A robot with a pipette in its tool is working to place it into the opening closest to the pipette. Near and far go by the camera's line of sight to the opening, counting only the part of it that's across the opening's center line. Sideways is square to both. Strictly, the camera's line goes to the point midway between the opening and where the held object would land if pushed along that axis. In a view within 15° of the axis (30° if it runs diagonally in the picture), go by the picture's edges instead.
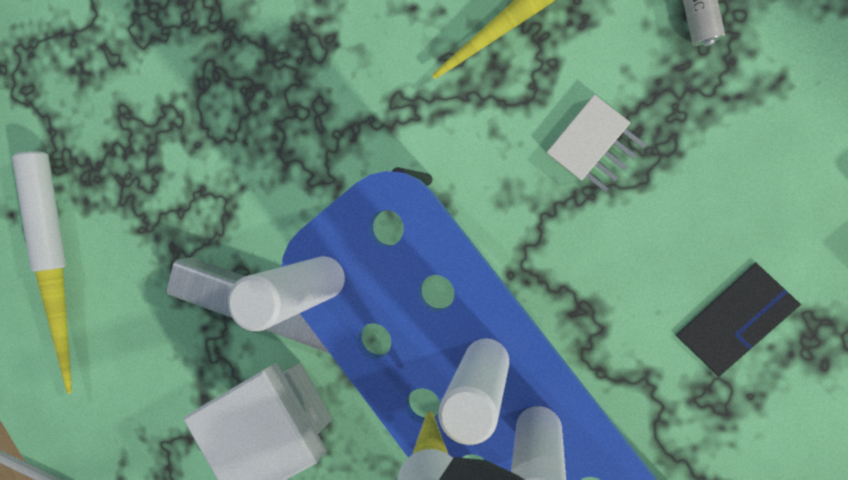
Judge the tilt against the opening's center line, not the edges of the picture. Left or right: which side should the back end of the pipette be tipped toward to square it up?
Left
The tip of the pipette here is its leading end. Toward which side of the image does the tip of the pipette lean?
Left
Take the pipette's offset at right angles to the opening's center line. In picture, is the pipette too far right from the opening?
Yes
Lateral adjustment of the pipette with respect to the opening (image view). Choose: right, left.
Left
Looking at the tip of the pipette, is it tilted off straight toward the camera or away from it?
Away
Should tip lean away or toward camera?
toward
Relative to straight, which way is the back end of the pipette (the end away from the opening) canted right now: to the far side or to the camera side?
Camera side
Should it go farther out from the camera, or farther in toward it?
Farther out from the camera, 2.9 mm.
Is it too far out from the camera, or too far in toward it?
Too far in toward the camera, 2.9 mm.
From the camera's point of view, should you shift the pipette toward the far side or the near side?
The far side
